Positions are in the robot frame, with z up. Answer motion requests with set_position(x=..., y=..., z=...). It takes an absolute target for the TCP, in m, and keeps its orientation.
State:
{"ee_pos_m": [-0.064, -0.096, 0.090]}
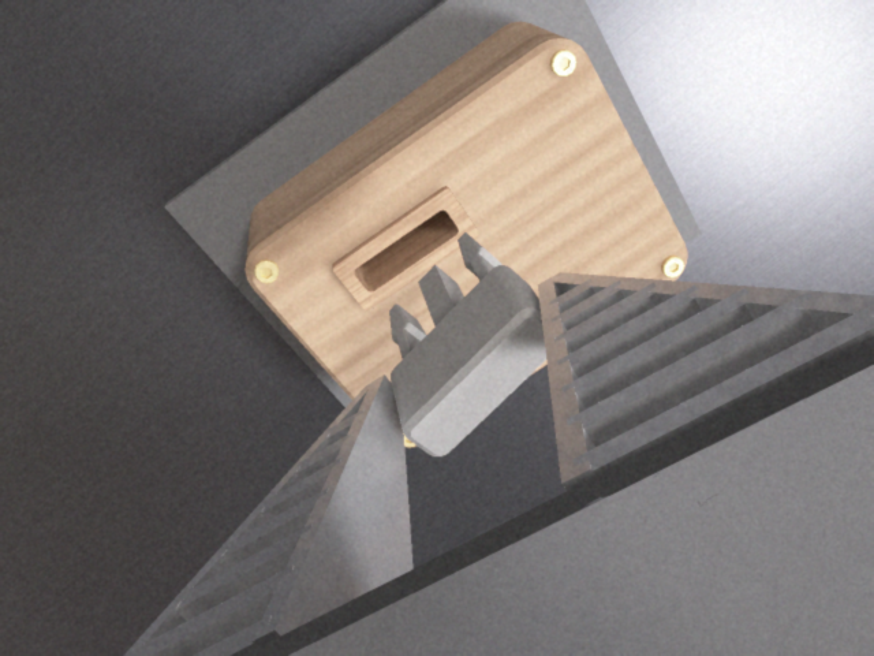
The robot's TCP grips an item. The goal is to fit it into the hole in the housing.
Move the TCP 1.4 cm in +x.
set_position(x=-0.050, y=-0.096, z=0.090)
